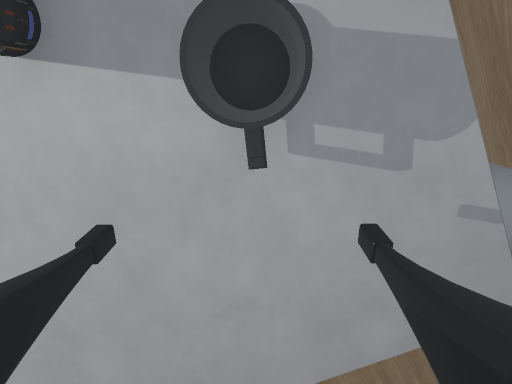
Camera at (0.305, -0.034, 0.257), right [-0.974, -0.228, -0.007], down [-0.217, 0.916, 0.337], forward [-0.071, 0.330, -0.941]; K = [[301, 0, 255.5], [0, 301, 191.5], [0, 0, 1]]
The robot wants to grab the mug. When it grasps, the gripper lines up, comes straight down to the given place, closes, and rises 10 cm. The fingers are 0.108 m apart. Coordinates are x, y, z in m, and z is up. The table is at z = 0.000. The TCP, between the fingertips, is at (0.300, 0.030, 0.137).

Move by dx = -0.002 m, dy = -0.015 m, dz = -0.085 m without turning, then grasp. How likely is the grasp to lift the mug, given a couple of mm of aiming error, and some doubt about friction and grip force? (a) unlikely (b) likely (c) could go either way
b
